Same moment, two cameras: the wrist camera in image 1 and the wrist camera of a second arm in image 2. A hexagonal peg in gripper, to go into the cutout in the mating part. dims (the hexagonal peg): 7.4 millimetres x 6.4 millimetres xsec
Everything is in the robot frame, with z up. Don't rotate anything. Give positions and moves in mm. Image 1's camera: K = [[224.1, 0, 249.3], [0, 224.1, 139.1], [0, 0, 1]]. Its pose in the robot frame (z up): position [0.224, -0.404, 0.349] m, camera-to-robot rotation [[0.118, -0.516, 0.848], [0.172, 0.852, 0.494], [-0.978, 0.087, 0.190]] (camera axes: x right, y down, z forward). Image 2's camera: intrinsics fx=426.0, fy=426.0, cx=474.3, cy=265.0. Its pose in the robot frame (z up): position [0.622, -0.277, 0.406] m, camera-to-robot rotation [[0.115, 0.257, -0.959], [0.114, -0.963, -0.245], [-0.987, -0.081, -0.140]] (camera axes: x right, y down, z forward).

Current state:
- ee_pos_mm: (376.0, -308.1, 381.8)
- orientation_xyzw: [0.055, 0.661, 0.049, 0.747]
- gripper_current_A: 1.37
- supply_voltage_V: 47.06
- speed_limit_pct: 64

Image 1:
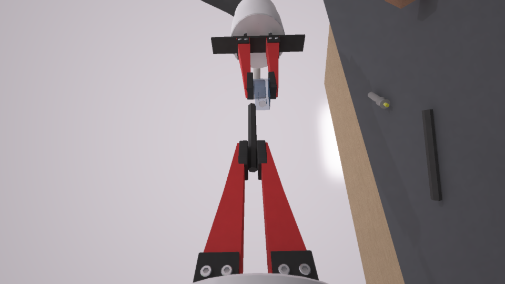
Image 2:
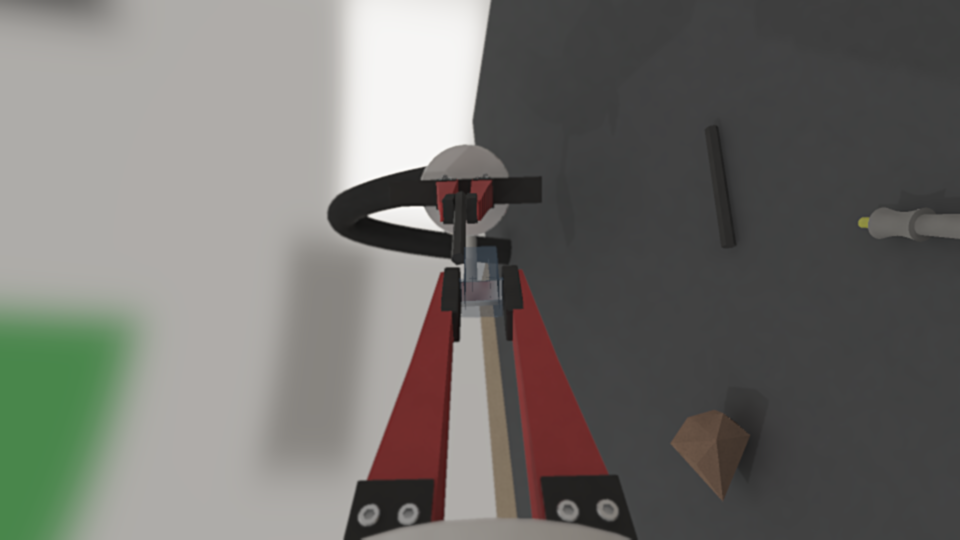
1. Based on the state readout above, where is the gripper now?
(376.0, -308.1, 381.8)

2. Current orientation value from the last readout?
[0.055, 0.661, 0.049, 0.747]

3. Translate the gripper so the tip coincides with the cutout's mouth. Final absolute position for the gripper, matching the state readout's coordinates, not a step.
(379.0, -307.3, 371.6)
